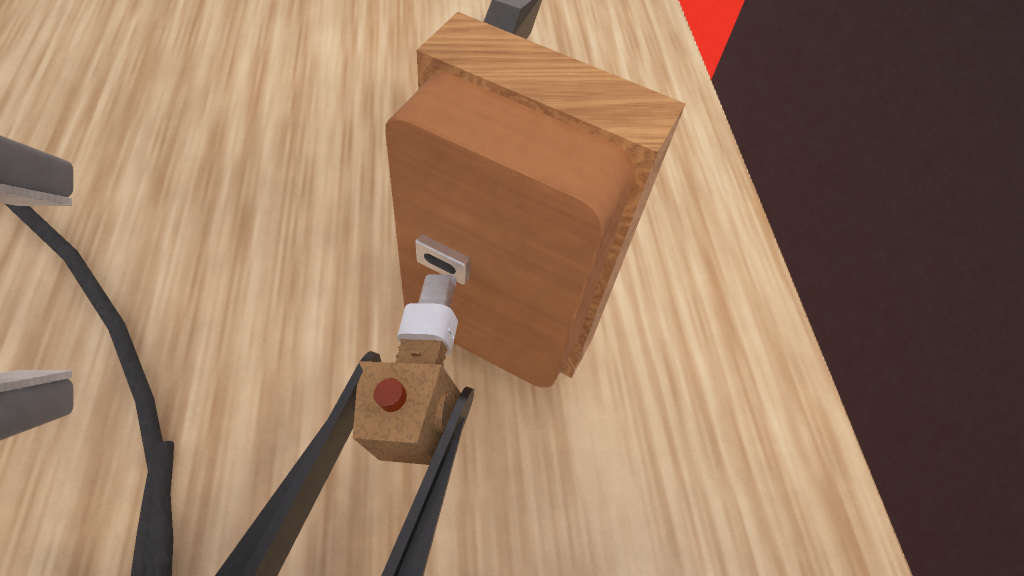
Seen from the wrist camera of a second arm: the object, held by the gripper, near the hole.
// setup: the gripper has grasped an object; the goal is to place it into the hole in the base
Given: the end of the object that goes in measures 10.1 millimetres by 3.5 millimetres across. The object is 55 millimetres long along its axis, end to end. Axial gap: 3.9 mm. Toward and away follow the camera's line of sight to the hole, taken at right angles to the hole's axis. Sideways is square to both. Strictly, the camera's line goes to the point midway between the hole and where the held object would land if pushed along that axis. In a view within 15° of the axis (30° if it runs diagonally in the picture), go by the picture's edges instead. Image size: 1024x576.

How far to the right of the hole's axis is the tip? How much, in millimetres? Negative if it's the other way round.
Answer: 2.9
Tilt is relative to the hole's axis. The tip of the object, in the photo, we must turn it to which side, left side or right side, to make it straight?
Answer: right
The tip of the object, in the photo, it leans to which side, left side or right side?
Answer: left
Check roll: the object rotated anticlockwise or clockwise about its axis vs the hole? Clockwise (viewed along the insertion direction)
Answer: Anticlockwise
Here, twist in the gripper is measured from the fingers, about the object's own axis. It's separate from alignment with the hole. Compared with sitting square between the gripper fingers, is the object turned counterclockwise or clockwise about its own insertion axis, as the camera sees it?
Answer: Counterclockwise
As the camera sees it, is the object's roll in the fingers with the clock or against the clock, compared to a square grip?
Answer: against the clock
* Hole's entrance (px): (439, 263)
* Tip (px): (441, 277)
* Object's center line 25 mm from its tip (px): (422, 350)
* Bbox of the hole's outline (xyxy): [423, 253, 455, 273]
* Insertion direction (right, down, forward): [0.47, -0.71, 0.52]
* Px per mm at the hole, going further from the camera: 1.6
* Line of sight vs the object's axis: 59°
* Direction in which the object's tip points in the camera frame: [0.15, -0.84, 0.52]
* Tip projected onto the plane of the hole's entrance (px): (447, 268)
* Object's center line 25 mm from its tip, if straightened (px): (394, 339)
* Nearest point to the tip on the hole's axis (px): (432, 272)
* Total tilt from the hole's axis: 20°
